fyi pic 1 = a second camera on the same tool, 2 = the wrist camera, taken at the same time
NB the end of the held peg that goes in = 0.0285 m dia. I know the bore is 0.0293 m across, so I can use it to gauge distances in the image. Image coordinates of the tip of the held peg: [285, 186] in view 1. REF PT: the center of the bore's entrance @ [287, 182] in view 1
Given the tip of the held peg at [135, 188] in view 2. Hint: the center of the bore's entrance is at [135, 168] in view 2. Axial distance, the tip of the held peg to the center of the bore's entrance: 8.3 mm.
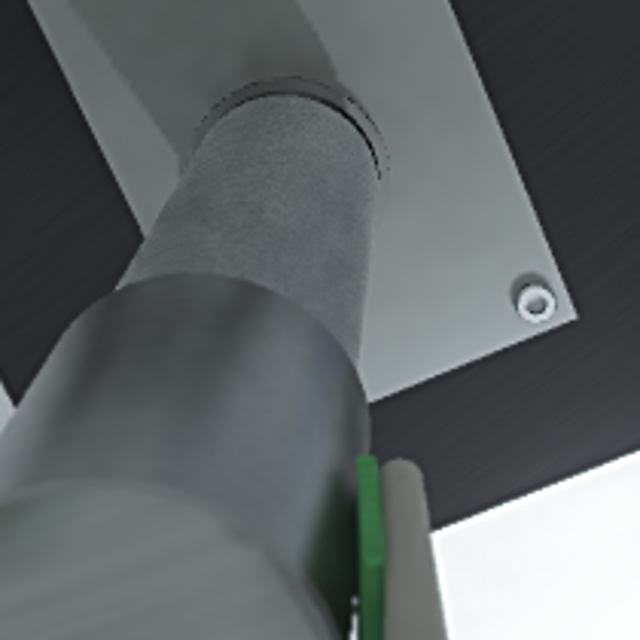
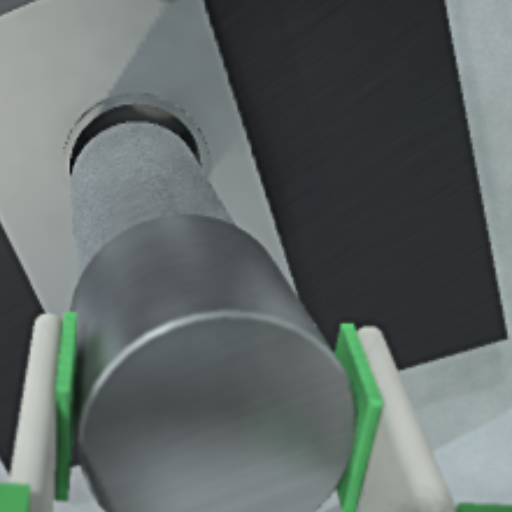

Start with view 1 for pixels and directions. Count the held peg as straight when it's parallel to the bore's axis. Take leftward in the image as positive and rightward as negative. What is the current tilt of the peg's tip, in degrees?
-5°
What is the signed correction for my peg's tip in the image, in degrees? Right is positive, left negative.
-5°
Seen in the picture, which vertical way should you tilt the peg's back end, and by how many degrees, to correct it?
Up, 7°
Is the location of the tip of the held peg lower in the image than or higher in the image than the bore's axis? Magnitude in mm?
higher, 1.1 mm
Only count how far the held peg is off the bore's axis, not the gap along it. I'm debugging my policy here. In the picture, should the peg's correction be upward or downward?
Downward
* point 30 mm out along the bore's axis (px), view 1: [279, 228]
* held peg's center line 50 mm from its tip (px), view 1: [236, 330]
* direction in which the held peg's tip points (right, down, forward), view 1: [0.08, -0.38, 0.92]
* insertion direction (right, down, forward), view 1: [0.00, -0.26, 0.97]
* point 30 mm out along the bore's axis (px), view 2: [135, 226]
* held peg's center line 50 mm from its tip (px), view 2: [162, 269]
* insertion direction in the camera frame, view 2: [0.04, -0.56, 0.83]
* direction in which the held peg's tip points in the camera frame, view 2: [-0.05, -0.46, 0.89]
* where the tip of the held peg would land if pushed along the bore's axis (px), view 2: [134, 173]
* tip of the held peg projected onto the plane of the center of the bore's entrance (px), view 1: [287, 175]
